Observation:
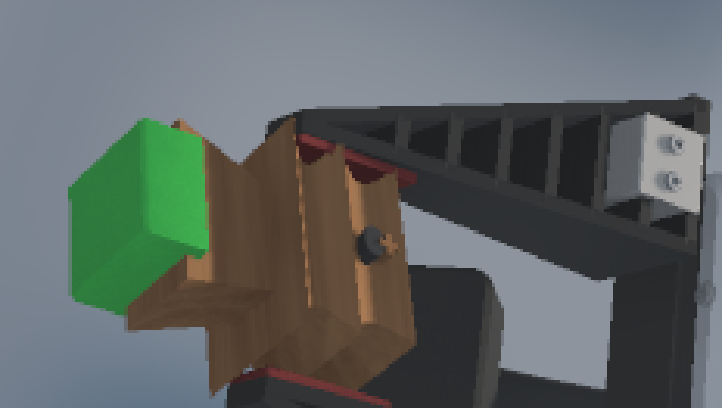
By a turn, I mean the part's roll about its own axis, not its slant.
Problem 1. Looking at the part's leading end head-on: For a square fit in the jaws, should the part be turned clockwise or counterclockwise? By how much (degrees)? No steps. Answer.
20° clockwise
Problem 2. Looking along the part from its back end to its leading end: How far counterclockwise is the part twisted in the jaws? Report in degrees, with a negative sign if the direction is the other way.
-20
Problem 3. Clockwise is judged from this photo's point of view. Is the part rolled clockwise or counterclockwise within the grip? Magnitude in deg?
20° counterclockwise
